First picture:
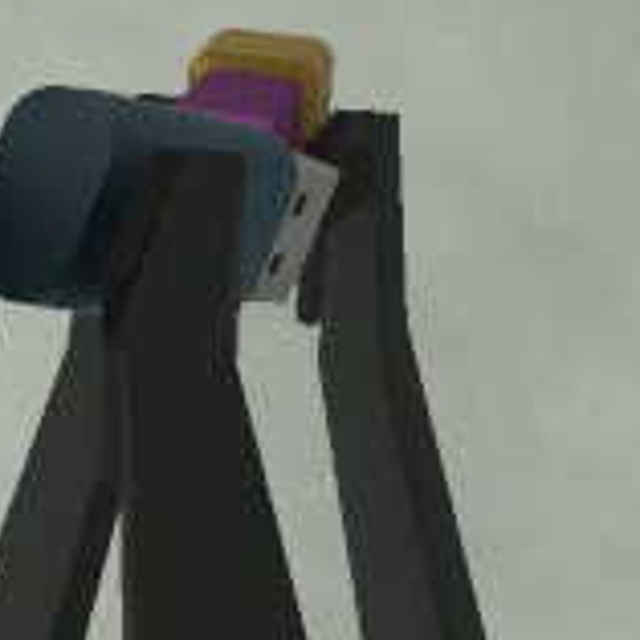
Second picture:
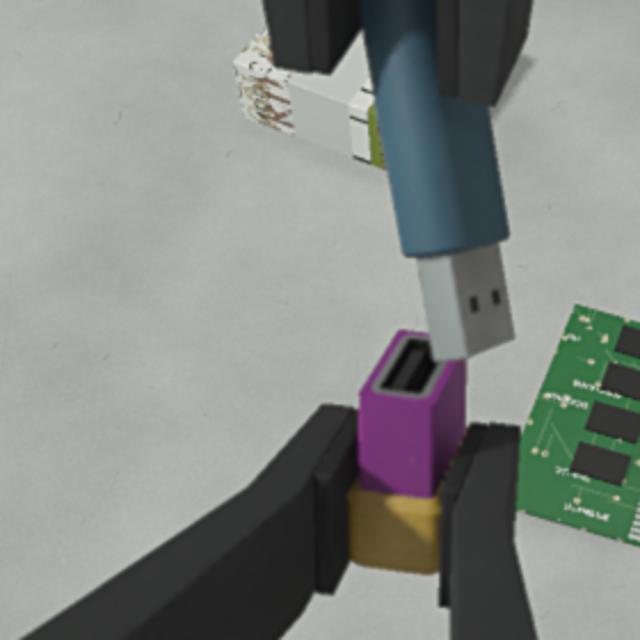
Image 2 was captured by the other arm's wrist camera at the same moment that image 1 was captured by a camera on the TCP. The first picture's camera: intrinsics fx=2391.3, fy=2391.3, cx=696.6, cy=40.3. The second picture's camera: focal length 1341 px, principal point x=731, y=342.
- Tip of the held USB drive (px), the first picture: x=292, y=227
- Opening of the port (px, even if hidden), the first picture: x=214, y=203
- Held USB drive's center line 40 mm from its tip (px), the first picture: x=53, y=195
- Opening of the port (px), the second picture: x=415, y=365
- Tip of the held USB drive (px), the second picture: x=476, y=351
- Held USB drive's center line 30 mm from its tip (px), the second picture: x=431, y=91
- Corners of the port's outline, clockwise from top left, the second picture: x=409, y=337, x=450, y=343, x=422, y=395, x=377, y=389
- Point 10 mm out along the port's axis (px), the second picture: x=415, y=289
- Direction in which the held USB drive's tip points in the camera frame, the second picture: [0.14, 0.98, 0.15]
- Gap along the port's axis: 3.2 mm
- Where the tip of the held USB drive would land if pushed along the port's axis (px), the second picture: x=475, y=374
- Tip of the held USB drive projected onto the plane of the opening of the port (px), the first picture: x=299, y=216

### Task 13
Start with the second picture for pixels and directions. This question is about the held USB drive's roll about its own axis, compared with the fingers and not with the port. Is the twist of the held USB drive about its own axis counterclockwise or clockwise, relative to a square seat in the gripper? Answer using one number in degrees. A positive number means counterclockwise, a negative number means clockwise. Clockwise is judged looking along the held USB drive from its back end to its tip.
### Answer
-17

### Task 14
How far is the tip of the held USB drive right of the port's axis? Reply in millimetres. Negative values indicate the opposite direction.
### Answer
+7.0

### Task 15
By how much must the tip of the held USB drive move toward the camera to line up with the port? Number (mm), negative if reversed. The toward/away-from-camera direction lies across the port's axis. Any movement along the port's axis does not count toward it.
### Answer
-2.1

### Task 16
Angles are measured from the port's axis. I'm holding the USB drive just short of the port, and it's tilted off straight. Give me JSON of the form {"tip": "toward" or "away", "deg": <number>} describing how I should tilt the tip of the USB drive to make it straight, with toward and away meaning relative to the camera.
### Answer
{"tip": "away", "deg": 22}

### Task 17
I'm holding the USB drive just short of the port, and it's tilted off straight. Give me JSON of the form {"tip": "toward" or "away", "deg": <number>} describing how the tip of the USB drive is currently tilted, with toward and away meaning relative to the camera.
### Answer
{"tip": "toward", "deg": 22}

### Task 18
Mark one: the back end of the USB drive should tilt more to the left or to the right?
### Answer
right

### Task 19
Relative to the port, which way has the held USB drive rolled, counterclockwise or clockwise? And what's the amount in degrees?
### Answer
Clockwise, 13 deg

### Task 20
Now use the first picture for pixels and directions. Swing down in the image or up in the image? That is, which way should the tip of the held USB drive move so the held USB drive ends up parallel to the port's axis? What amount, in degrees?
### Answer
Up, 20 deg

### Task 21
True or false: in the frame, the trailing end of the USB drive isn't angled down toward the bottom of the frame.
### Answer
True
